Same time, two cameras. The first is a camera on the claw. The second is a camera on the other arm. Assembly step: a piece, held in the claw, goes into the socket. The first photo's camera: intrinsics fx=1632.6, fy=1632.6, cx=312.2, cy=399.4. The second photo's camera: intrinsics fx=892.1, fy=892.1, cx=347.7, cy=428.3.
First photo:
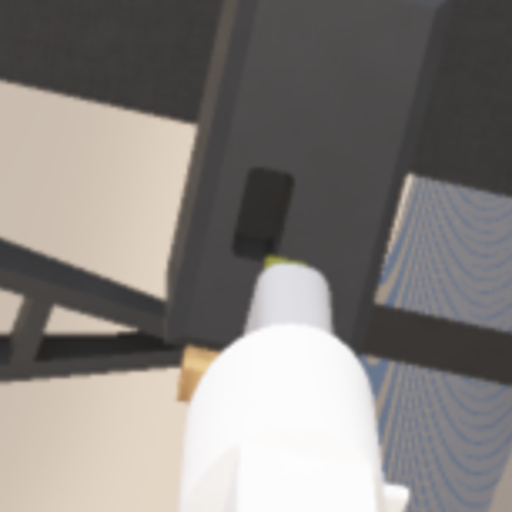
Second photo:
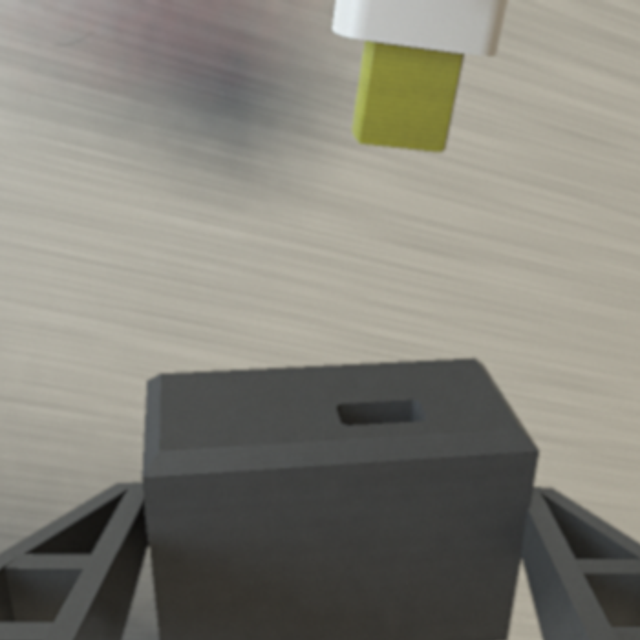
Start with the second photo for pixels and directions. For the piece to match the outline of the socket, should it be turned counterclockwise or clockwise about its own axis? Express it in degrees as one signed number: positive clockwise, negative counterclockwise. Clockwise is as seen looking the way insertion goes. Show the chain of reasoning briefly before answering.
Across its tip, its midline runs from [353, 138] to [440, 148]
Matched to the socket, that would run from [353, 138] to [440, 148]
So it's rolled about 0°
So: 0
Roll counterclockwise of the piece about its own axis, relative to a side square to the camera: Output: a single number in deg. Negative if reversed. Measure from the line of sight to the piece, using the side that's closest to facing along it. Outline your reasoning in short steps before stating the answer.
Across its tip, its midline runs from [353, 138] to [440, 148]
Square to the camera, that would run from [353, 136] to [442, 151]
So it's rolled about 15° counterclockwise
So: 15
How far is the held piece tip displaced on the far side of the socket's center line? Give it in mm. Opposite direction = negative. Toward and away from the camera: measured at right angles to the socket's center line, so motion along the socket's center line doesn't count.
0.0
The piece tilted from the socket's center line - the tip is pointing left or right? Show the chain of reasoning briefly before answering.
Tip at [397, 143]
10 mm back along its center line: [419, 16]
If it were straight, that would be at [405, 15]
The difference has a component of 14.5 px right
At about 12.61 px/mm, that's 14.5 / 12.61 = 1.1 mm
Its rear end leans asin(1.1 / 10) = 6° that way, so its tip points left
So: left
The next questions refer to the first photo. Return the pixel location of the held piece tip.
[277, 303]
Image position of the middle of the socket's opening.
[262, 215]
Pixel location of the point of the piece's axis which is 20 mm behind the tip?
[279, 425]
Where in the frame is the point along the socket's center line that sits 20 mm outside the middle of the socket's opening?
[273, 278]
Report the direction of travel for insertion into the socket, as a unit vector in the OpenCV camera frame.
[-0.07, -0.36, 0.93]
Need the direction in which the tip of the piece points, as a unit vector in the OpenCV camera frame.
[-0.03, -0.46, 0.89]
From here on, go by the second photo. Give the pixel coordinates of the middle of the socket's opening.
[381, 412]
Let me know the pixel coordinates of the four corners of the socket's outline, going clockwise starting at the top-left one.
[334, 404], [418, 399], [429, 421], [341, 426]
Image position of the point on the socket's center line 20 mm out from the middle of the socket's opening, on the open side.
[392, 217]
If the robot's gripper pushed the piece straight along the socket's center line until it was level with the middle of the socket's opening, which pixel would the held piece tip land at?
[381, 412]
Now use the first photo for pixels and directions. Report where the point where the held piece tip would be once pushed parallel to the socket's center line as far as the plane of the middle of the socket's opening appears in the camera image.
[262, 216]
